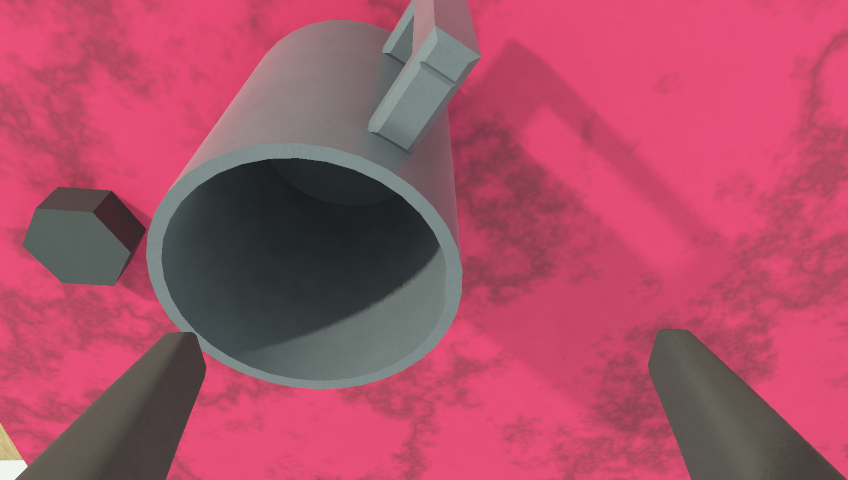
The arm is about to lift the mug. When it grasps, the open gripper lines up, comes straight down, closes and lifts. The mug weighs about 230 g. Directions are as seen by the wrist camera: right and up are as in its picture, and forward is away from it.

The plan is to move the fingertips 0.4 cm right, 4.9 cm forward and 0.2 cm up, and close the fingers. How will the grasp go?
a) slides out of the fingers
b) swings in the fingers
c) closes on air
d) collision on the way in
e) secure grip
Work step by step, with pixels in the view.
Open fingertips: [296, 304] and [590, 302]
Their height above the table: 10.2 cm
Way in: clear.
Between the pads: nothing. They close 0.5 cm short of it.
Answer: c
